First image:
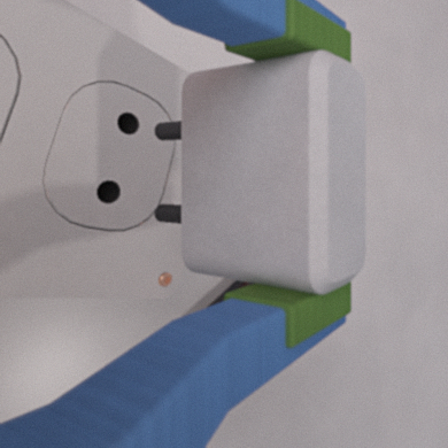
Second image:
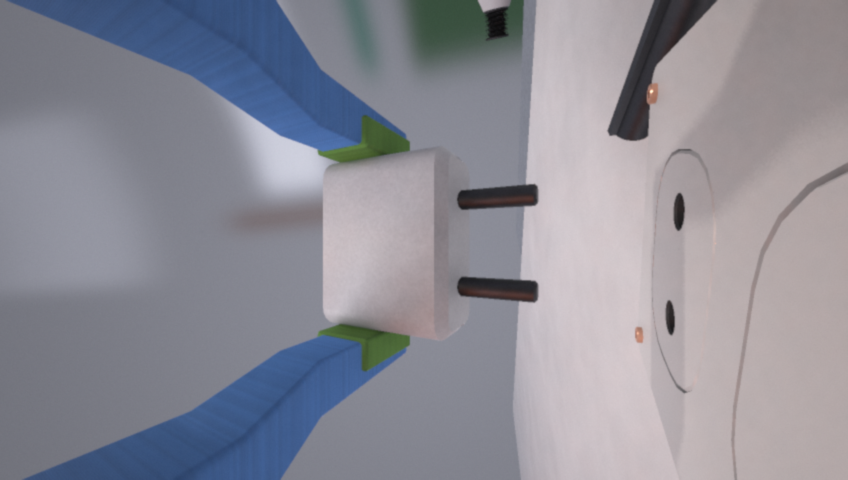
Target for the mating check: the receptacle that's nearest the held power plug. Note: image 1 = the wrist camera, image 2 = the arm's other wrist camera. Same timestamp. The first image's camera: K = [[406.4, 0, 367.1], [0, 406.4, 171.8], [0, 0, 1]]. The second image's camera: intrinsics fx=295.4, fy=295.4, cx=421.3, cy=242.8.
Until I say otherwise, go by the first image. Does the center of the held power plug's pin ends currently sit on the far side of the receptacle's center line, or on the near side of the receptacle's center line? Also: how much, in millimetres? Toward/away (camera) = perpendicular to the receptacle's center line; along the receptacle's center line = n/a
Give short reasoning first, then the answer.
The first image: tip at (161, 172), receptacle at (118, 156)
The second image: tip at (537, 243), receptacle at (674, 267)
Let g be the gap along the axis, d the offset away from the first image's camera, and s the offset downward in the first image
s ≈ 4.0 mm
In the first image it looks 8.3 mm out along the axis: 0.51 g + 0.86 d - 0.03 s = 8.3
In the second image it looks 20.2 mm out along the axis: 0.98 g + 0.22 d - 0.01 s = 20.2
Solving: g = 21.3 mm, d = -2.8 mm
Answer: Near side, 2.8 mm

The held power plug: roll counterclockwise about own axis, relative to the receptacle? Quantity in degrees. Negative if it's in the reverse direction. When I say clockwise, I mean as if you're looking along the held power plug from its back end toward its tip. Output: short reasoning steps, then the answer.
Across its tip, its midline runs from (161, 221) to (161, 122)
Matched to the receptacle, that would run from (148, 221) to (173, 126)
So it's rolled about 16° counterclockwise
Answer: 16

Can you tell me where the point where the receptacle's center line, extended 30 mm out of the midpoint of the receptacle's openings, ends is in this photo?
(196, 154)

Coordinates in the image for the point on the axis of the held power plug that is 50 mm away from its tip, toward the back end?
(344, 172)

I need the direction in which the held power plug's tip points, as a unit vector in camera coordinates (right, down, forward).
[-0.88, 0.00, 0.47]

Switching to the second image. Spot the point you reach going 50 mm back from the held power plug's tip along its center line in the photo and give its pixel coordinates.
(343, 243)

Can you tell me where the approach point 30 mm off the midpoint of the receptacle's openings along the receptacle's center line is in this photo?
(497, 261)

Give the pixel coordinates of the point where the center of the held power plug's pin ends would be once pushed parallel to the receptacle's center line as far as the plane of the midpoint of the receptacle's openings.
(679, 243)

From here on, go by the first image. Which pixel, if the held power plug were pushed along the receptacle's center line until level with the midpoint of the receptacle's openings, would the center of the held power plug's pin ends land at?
(107, 172)

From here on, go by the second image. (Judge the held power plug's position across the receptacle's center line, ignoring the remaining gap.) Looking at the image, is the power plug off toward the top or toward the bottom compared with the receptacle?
It's off toward the top of the image.

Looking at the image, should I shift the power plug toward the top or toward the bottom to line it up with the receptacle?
Shift it toward the bottom of the image.
